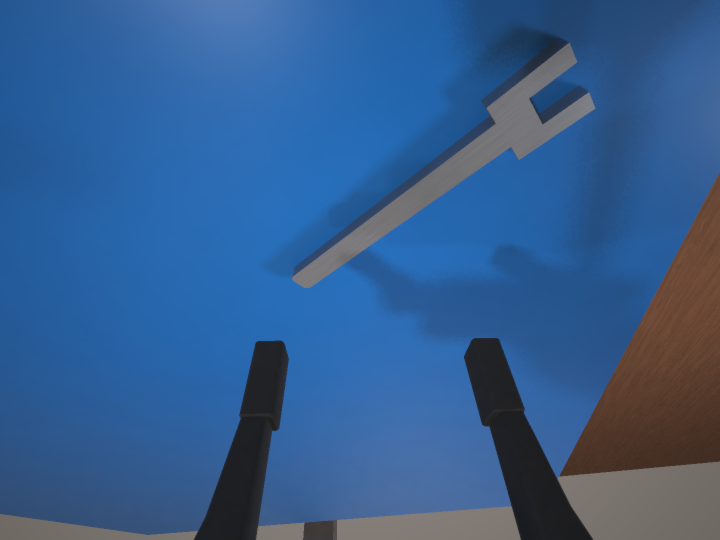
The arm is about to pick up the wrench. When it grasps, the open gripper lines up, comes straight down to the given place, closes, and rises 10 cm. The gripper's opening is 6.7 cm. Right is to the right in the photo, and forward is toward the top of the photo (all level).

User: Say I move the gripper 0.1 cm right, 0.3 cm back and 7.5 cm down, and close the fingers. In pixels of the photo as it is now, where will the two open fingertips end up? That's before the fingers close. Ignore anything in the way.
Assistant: [307, 229] and [432, 228]

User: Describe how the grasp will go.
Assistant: It's held firmly, and lifts cleanly.
